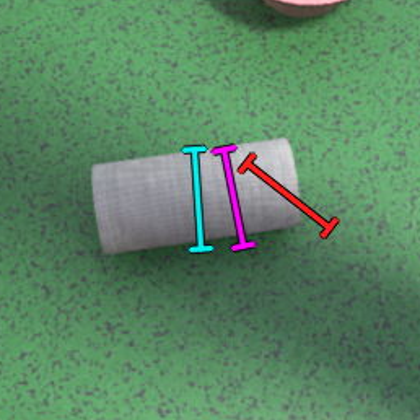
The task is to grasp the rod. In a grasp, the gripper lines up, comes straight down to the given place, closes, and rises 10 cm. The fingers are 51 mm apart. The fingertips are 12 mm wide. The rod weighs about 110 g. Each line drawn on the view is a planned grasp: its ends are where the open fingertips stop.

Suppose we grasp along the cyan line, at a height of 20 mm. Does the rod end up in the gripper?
Yes
